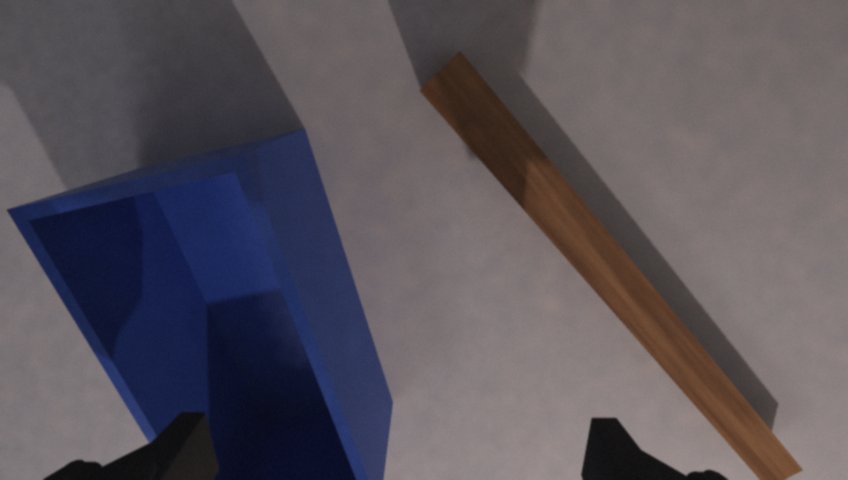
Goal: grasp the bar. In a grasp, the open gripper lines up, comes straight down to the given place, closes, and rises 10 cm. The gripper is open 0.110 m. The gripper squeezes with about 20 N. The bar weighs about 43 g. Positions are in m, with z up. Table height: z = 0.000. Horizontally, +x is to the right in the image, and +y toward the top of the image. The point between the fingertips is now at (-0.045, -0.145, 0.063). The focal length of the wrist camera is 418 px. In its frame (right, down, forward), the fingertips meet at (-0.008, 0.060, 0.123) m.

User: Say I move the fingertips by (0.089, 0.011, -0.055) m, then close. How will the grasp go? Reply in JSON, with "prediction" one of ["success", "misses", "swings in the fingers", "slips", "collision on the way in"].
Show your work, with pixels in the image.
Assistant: Open fingertips: (491, 314) and (766, 316)
Their height above the table: 0.008 m
Way in: clear.
The fingers overlap it by 0.011 m from their tips.
Width at the pads: 0.040 m
Once gripped, the pads press on it head-on.
Weight: about 43 g
Center of mass: (632, 300), 0.010 m horizontally from the middle of where it's gripped
The pads can hold that.
Answer: {"prediction": "success"}

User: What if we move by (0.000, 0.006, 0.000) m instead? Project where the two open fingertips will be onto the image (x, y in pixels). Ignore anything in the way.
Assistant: (209, 427) and (588, 432)

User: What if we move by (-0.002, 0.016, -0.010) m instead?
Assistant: (213, 376) and (576, 381)

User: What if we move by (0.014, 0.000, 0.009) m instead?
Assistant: (246, 470) and (650, 477)

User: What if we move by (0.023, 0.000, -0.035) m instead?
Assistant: (318, 367) and (615, 370)
